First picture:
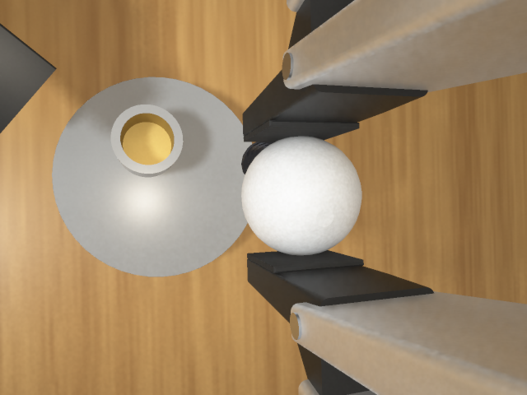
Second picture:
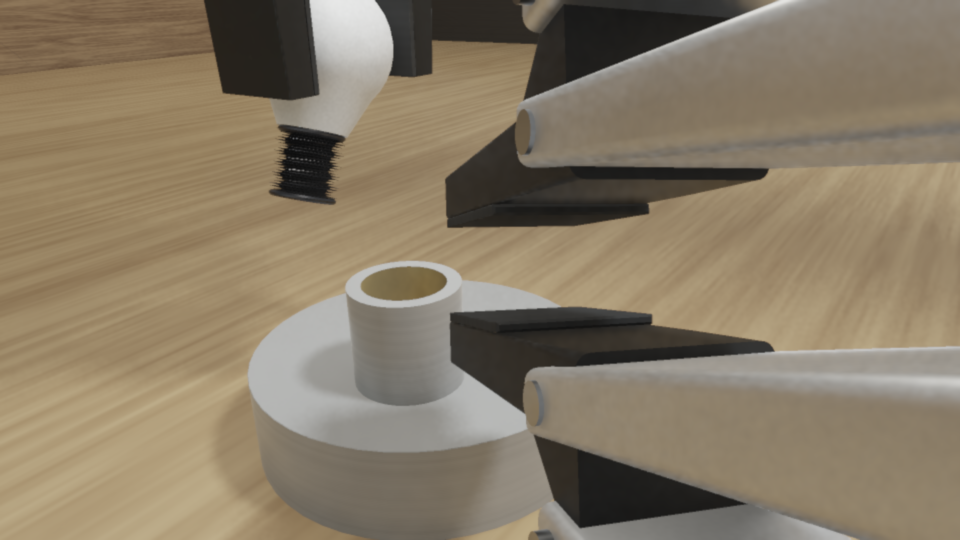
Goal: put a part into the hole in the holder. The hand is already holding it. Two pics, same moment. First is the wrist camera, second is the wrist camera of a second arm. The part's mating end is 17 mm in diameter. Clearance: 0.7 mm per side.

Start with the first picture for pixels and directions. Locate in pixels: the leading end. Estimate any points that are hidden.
(263, 162)

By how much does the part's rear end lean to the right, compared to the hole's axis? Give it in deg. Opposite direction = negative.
1

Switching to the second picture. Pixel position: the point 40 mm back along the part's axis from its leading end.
(326, 35)

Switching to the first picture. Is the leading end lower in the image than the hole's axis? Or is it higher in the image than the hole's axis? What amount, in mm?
lower, 8.0 mm

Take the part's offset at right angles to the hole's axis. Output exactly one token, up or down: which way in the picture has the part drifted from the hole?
down

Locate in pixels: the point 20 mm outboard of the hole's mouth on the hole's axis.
(148, 129)

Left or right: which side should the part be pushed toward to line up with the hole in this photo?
left

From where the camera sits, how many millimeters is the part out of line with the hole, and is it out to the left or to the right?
39.9 mm, to the right

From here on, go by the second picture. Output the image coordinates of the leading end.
(302, 199)

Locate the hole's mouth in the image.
(403, 282)

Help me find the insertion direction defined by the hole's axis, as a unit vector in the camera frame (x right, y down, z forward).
[0.02, 0.92, 0.38]

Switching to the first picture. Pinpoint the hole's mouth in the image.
(147, 139)

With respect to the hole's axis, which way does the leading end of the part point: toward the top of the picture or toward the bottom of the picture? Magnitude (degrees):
up, 20°

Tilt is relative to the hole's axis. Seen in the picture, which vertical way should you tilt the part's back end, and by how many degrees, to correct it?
Up, 20°

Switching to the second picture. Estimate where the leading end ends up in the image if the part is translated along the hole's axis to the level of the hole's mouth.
(306, 237)

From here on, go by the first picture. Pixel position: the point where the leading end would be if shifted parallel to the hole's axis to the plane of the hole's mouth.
(256, 164)
